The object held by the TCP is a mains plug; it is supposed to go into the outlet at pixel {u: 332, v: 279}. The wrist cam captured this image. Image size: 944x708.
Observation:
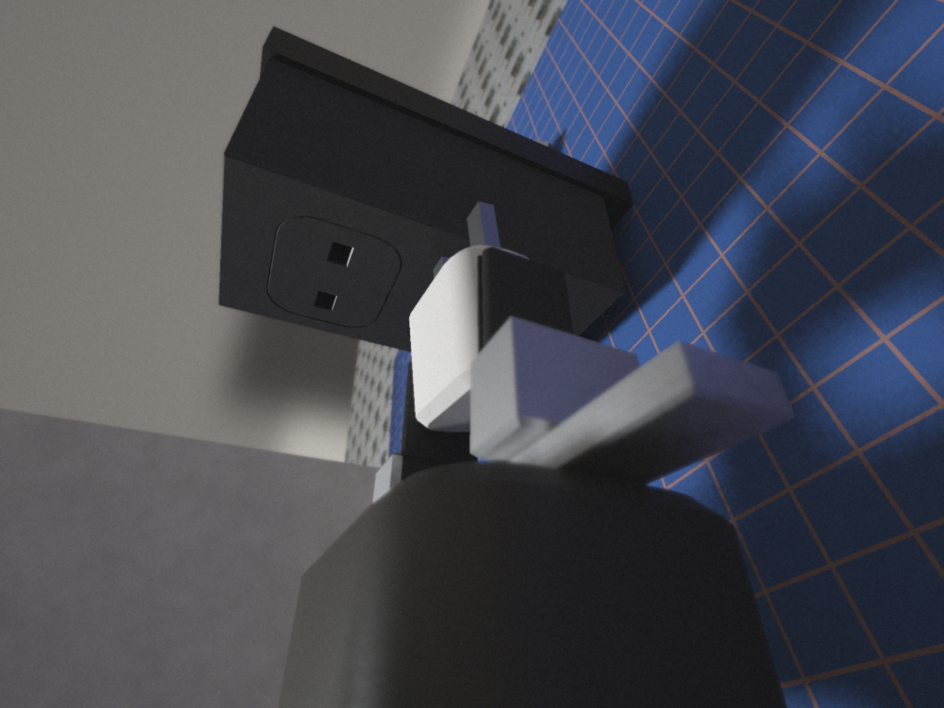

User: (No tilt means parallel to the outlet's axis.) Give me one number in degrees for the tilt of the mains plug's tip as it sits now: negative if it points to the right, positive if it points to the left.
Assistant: +8°
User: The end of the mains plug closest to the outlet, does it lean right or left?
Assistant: It leans left.
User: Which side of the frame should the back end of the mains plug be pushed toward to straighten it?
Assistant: Left
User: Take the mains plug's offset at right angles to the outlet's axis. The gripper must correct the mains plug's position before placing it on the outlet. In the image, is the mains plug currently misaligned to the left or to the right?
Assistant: To the right
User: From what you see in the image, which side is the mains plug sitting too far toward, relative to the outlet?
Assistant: The right
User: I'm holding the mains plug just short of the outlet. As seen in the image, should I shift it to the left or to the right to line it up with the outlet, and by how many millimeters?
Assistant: To the left, 33.0 mm
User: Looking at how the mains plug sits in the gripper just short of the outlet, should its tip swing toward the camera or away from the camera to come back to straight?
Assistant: Its tip should swing 8° away from the camera.
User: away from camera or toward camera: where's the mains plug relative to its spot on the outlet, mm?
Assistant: toward camera, 28.8 mm
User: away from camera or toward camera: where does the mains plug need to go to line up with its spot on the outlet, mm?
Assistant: away from camera, 28.8 mm
